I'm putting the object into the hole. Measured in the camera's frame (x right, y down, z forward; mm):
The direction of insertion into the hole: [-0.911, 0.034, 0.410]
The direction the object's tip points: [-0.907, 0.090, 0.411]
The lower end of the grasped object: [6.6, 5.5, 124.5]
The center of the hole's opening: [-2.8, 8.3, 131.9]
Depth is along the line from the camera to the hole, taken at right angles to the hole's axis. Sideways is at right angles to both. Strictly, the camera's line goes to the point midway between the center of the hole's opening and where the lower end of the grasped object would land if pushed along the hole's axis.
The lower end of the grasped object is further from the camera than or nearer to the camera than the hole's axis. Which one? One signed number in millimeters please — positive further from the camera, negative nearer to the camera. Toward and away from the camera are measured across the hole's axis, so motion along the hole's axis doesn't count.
-3.0
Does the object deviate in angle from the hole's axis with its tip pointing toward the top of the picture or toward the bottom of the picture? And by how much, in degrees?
Down, 3 degrees
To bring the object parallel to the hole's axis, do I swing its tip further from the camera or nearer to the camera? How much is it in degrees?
0 degrees
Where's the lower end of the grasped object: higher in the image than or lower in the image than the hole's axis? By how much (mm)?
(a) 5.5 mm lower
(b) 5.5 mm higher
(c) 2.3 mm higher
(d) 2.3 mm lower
c
